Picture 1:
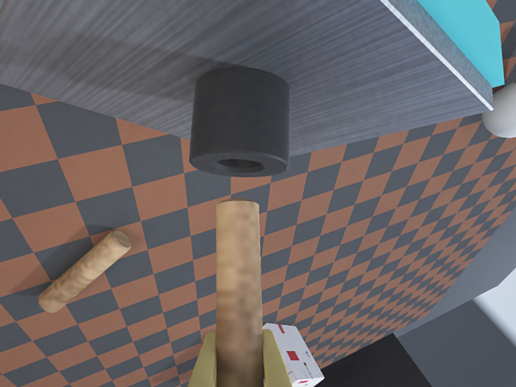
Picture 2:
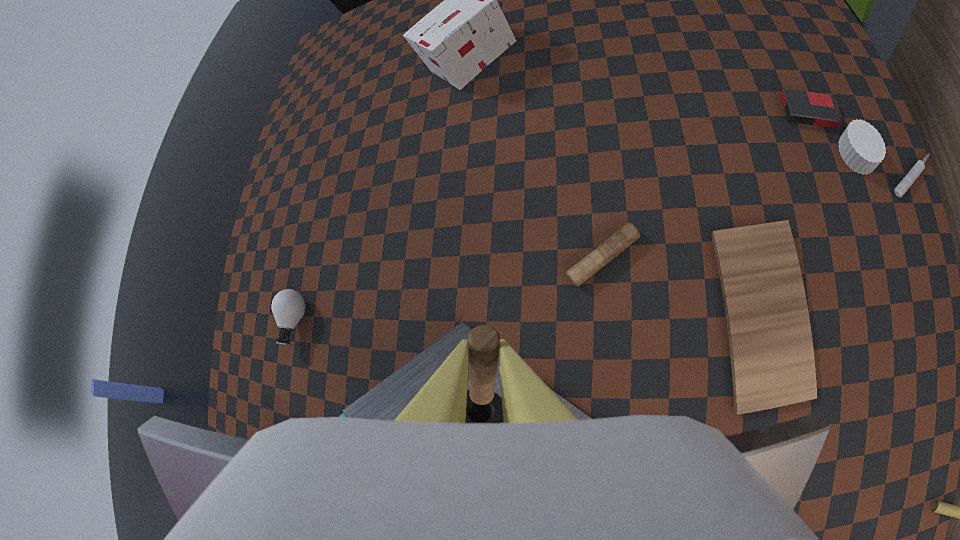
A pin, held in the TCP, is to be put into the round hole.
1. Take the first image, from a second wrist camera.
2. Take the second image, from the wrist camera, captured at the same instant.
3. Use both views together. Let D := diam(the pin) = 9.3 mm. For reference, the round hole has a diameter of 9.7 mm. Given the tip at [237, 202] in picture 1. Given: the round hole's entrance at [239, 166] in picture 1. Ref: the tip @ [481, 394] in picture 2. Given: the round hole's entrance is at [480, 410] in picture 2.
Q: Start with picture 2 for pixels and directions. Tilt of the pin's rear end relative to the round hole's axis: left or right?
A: Left

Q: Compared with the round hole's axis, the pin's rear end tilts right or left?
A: Left

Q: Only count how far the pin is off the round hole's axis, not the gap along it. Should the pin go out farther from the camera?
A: No

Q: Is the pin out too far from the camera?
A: Yes

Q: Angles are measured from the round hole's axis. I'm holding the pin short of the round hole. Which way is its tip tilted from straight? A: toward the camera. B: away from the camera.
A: B

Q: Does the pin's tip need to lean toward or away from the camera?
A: It needs to lean toward the camera.
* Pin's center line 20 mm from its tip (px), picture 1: [238, 297]
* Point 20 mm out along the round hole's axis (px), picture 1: [234, 260]
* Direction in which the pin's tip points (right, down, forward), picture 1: [-0.03, -0.96, 0.26]
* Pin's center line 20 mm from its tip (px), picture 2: [482, 370]
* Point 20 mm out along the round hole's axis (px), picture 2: [484, 385]
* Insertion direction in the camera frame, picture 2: [-0.08, 0.74, 0.67]
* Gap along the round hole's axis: 7.4 mm
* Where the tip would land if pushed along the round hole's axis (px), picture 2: [480, 403]
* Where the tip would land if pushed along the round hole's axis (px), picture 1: [239, 170]
